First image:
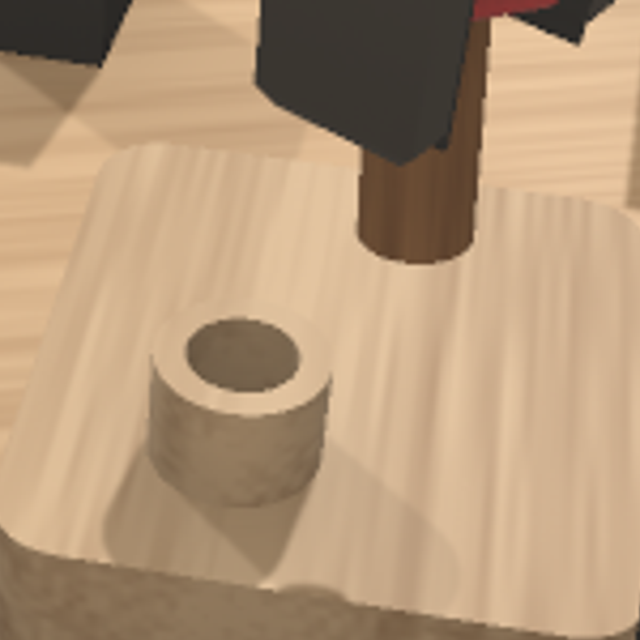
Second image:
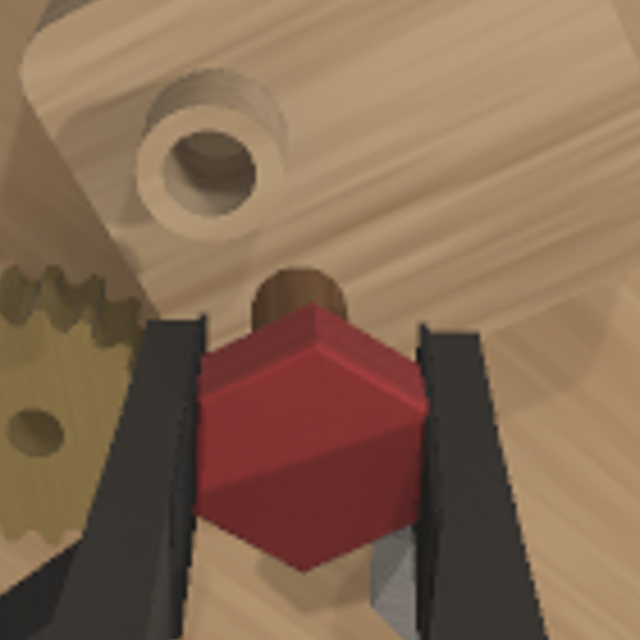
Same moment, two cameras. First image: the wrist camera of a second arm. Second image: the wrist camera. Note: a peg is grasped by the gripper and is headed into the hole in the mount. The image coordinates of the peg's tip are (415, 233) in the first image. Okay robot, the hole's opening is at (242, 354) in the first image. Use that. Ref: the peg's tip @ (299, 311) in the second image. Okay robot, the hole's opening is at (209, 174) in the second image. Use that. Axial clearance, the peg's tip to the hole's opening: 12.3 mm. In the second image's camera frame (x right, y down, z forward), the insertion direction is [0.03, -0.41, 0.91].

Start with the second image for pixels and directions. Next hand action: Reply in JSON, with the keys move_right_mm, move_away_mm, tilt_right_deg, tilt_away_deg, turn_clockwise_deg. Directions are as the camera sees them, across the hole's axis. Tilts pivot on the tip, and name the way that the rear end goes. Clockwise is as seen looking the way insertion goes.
{"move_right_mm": -10.7, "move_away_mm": -8.8, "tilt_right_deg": -2, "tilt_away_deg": 6, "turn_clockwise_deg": 0}
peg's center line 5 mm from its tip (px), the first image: (418, 182)
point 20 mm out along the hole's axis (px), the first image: (260, 166)
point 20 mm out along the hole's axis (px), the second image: (195, 259)
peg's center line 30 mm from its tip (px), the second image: (309, 445)
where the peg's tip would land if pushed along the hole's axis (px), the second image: (301, 256)
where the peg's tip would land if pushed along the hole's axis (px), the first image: (397, 345)
